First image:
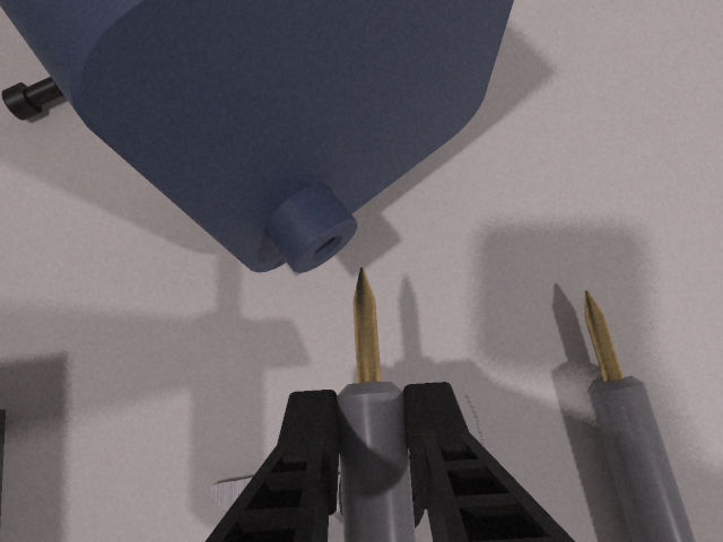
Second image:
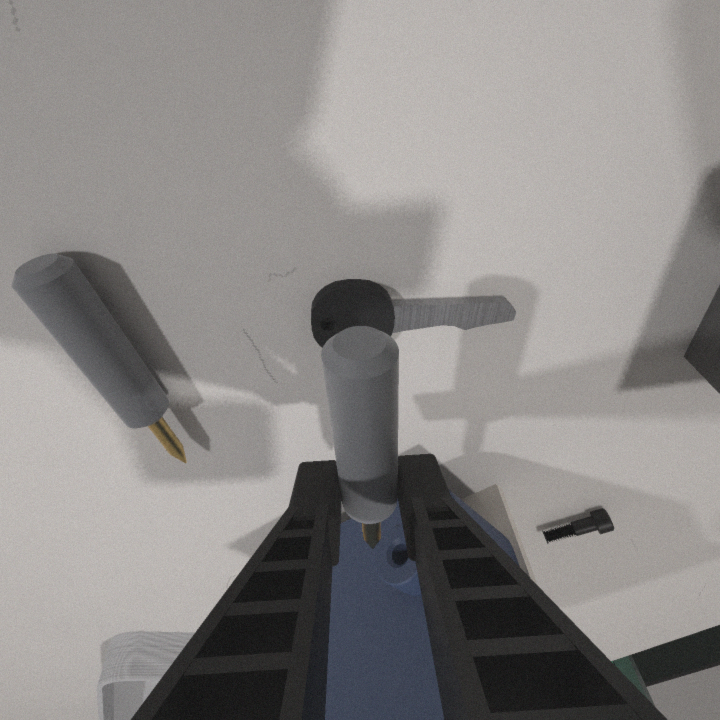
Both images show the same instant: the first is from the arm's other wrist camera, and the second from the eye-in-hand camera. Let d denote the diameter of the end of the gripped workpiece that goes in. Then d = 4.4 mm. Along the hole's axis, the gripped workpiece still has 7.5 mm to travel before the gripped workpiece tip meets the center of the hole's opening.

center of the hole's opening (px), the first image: [327, 248]
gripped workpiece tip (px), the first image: [361, 267]
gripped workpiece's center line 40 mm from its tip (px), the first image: [376, 486]
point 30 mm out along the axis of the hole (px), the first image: [423, 369]
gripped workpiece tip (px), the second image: [372, 547]
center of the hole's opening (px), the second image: [398, 552]
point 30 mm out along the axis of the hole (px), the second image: [325, 509]
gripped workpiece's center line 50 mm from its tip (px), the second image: [364, 422]
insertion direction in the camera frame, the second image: [0.60, 0.57, 0.56]
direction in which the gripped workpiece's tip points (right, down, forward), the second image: [0.05, 0.74, 0.67]
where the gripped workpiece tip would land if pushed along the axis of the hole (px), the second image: [389, 557]
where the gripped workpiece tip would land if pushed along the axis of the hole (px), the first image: [338, 239]
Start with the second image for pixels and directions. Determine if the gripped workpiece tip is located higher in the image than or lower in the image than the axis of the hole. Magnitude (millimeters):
lower, 2.2 mm
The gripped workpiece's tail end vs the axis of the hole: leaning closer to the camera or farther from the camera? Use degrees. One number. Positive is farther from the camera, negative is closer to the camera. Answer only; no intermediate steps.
-27.0
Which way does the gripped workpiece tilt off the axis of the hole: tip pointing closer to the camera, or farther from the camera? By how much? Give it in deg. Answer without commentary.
farther, 27.0°
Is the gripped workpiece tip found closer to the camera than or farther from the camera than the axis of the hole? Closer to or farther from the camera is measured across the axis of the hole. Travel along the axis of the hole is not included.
farther
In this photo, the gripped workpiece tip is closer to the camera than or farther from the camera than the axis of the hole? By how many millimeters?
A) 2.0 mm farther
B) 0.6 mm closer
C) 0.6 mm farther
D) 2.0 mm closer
A
